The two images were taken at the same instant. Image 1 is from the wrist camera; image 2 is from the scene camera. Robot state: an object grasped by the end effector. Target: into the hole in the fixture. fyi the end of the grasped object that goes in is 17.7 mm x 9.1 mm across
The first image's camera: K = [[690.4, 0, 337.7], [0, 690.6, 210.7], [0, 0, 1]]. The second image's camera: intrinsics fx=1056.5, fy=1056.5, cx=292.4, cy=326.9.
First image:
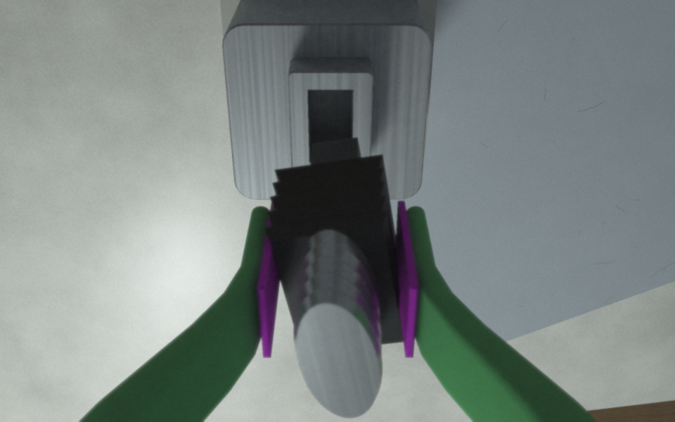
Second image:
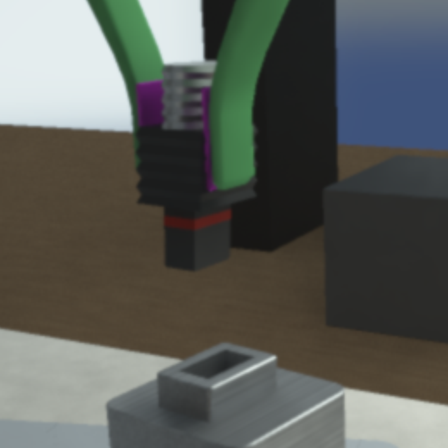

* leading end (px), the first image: (342, 175)
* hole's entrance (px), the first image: (330, 127)
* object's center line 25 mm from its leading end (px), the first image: (340, 251)
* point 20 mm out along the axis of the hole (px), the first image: (329, 165)
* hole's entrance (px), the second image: (217, 363)
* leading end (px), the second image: (197, 263)
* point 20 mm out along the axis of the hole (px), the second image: (213, 294)
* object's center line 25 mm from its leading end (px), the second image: (198, 168)
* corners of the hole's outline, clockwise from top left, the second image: (178, 370), (225, 349), (255, 357), (208, 379)
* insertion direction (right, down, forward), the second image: [0.03, 0.94, 0.34]
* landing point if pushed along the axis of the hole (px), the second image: (204, 364)
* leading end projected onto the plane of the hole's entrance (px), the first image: (341, 118)
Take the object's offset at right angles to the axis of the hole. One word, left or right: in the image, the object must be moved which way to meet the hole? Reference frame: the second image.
right
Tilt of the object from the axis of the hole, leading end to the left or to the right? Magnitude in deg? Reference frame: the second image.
left, 3°
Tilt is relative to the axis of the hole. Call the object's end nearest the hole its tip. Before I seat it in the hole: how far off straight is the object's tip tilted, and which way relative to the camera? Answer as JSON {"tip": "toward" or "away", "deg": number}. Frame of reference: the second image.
{"tip": "toward", "deg": 2}
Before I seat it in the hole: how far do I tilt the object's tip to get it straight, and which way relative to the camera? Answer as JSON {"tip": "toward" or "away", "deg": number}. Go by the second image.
{"tip": "away", "deg": 2}
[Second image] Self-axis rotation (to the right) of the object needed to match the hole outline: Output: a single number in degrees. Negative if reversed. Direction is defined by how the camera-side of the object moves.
-10
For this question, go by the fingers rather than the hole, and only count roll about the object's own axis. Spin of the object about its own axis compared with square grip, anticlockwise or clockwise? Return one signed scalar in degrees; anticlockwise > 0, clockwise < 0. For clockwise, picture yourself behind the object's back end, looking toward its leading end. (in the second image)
10
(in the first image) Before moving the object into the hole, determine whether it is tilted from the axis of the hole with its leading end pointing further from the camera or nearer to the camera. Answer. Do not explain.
nearer
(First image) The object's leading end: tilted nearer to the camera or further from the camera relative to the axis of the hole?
nearer
